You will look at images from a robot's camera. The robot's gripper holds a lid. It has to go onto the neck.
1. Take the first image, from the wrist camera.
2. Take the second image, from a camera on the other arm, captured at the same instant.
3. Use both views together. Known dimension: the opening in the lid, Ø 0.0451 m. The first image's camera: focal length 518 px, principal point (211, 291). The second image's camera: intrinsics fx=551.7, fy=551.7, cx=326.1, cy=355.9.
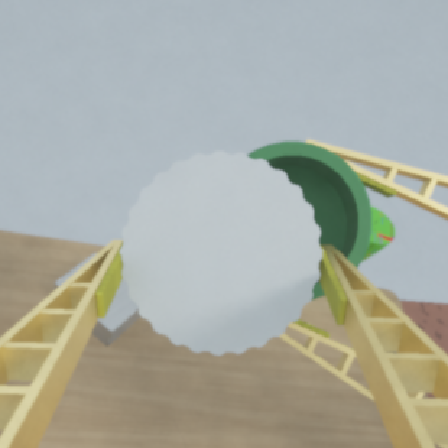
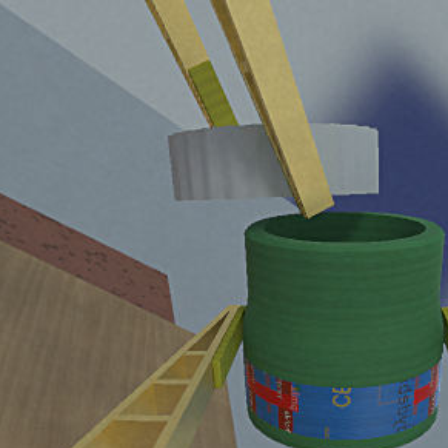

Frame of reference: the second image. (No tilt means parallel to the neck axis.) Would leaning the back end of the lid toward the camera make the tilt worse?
No
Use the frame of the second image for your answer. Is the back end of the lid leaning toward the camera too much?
No
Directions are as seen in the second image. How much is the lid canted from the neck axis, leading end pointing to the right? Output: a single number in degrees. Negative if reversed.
+2
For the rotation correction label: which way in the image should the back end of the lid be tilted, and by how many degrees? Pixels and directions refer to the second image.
Right, 2°
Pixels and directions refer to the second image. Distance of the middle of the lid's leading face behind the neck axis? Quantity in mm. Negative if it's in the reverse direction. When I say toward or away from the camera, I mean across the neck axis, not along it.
+13.8
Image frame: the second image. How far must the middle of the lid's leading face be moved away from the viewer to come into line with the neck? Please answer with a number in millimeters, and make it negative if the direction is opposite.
-13.8
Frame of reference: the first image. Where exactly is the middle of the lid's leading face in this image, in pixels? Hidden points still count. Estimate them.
(224, 255)
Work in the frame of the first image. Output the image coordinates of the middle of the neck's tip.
(291, 222)
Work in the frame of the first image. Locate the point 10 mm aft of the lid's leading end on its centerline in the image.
(220, 254)
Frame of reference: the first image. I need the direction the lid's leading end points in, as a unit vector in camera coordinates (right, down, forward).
[0.14, -0.03, 0.99]
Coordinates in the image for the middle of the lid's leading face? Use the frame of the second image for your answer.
(277, 196)
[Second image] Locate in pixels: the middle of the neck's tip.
(344, 226)
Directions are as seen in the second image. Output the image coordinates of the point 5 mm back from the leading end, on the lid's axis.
(276, 175)
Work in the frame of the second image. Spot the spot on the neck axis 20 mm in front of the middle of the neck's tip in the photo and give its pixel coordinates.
(345, 129)
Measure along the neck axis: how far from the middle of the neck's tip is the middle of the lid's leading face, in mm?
4.7 mm
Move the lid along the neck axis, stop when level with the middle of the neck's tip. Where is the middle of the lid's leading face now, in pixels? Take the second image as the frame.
(278, 216)
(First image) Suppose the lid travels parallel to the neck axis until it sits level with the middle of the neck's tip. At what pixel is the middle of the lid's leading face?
(224, 256)
